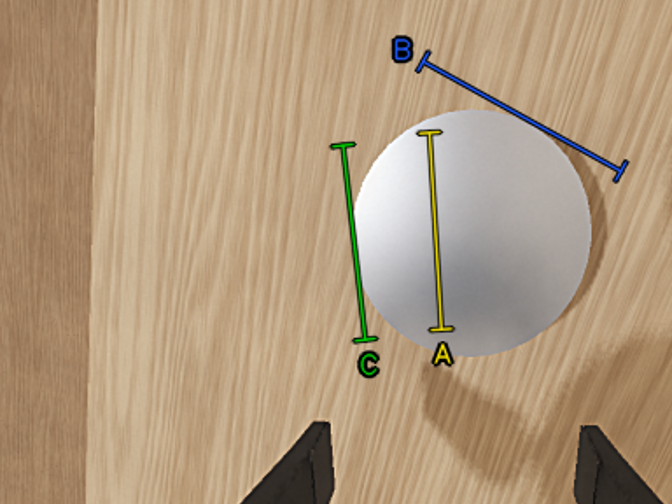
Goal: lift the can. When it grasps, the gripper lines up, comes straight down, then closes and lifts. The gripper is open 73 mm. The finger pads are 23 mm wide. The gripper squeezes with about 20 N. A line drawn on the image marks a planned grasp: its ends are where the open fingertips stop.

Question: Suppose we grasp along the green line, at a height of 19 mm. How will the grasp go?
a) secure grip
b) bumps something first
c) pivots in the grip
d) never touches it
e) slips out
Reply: e
